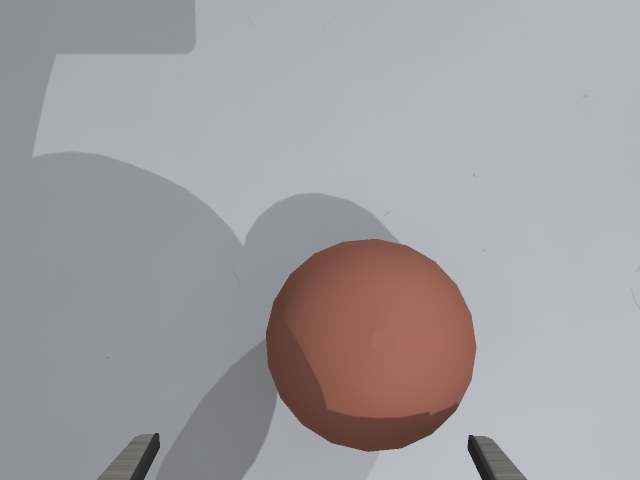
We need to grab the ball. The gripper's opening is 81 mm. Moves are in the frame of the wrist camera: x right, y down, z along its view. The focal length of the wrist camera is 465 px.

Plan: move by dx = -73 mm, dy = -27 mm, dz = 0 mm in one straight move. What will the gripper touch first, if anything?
The ball
